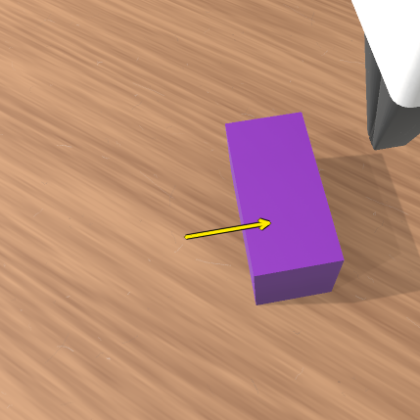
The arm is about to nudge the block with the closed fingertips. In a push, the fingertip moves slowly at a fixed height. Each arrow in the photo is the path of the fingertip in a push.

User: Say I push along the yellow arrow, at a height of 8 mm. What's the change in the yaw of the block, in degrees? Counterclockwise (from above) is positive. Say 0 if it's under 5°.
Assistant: 0
